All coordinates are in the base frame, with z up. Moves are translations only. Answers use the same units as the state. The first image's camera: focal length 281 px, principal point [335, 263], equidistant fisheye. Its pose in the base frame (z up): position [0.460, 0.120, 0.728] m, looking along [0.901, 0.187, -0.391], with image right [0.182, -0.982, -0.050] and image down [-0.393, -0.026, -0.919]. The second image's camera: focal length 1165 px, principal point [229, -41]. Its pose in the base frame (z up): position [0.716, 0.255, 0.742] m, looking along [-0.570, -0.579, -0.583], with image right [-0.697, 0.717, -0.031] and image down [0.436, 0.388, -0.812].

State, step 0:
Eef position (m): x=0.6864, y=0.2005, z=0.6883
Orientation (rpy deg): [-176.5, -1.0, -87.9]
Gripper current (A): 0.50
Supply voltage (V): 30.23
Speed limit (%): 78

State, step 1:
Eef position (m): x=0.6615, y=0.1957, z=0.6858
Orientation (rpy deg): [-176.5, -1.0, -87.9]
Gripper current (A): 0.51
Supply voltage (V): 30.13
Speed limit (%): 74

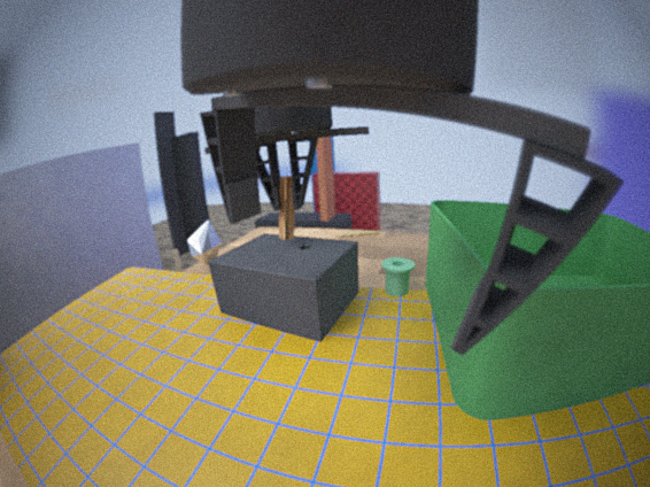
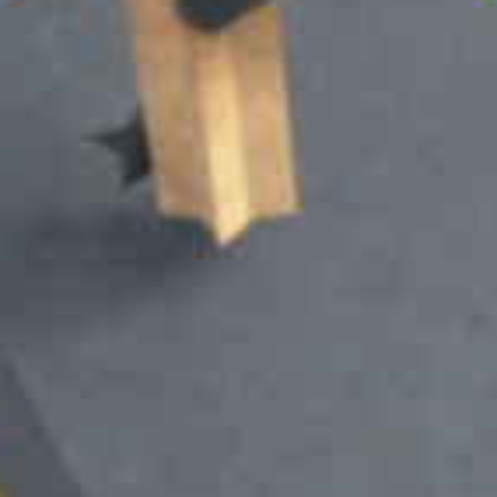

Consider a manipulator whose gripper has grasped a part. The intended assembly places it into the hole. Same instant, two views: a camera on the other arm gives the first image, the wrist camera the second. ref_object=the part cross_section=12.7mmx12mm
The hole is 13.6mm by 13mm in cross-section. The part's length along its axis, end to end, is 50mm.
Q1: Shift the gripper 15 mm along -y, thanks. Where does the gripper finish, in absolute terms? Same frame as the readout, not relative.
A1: x=0.6615, y=0.1807, z=0.6858
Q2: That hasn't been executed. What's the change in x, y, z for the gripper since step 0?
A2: x=-0.0249, y=-0.0048, z=-0.0025
